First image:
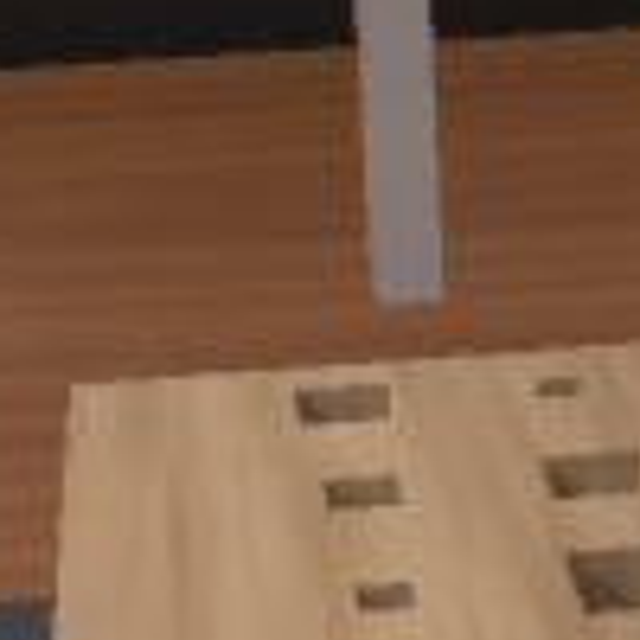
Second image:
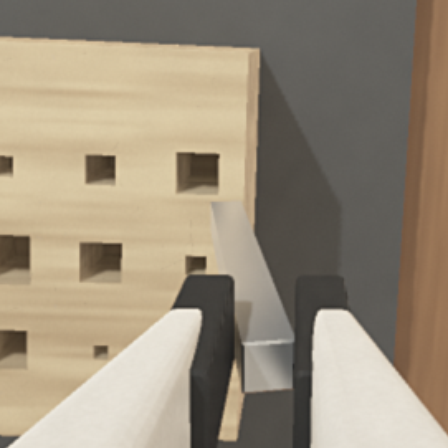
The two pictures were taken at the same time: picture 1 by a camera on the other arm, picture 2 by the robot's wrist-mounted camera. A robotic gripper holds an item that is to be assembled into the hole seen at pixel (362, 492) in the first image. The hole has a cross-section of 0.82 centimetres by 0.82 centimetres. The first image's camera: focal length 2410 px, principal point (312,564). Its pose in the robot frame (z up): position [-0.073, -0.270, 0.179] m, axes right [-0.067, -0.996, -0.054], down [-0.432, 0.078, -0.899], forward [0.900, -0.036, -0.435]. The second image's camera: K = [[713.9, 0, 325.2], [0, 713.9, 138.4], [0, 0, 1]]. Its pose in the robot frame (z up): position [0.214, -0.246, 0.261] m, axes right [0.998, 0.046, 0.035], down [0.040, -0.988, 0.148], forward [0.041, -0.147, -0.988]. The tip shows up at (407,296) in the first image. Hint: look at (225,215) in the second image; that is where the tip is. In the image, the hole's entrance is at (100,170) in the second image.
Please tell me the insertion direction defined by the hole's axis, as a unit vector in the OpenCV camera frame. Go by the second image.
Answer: [-0.03, -0.15, 0.99]
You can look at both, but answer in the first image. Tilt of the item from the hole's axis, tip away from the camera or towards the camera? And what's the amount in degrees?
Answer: 10 deg towards
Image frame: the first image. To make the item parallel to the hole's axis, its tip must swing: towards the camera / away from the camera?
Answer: Away
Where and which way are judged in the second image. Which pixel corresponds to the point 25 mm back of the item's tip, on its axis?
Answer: (234,245)
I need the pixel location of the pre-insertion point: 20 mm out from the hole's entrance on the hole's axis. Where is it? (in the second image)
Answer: (77,186)
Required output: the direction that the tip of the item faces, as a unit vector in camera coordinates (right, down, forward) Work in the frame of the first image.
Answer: [0.06, 0.96, 0.27]
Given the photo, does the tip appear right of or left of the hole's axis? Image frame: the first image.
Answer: Right
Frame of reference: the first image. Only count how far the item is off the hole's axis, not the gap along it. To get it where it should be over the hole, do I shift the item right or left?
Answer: left
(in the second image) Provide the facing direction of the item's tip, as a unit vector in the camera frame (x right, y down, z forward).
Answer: [-0.21, -0.16, 0.97]
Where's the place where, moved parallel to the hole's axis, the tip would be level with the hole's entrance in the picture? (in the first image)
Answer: (410,371)
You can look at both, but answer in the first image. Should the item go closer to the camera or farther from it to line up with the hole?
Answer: Closer
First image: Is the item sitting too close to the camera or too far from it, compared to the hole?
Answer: Too far
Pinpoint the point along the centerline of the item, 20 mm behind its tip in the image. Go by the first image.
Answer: (398,127)
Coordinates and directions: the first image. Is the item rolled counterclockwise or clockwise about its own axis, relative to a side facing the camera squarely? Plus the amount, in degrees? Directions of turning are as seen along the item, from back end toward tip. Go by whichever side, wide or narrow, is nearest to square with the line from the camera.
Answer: Hard to tell from this view: probably between 12 deg clockwise and 34 deg counterclockwise. A closer look or another angle would help.
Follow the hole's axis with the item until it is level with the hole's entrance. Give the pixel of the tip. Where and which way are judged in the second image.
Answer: (229,206)
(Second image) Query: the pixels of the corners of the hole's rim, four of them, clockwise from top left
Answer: (84,154), (116,155), (115,185), (84,184)
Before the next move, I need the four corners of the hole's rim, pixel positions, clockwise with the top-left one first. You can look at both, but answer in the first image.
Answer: (322,479), (396,474), (404,504), (327,510)
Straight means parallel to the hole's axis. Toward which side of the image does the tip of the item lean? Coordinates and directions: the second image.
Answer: Left
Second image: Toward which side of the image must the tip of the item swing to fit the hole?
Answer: Right
